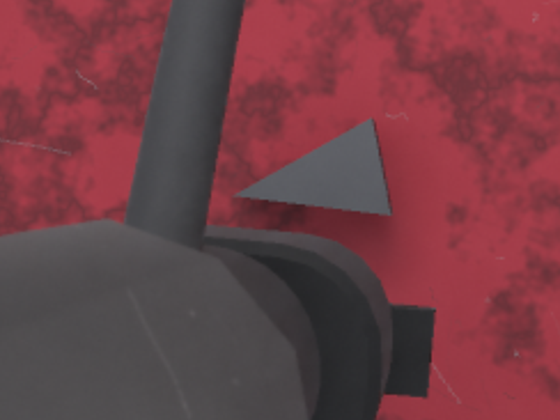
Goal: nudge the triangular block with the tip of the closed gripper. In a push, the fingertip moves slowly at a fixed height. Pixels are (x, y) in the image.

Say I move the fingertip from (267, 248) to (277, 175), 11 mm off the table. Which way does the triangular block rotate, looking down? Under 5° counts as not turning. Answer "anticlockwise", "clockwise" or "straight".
clockwise

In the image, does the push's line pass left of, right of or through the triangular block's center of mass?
Left of it

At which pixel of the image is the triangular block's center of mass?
(334, 176)
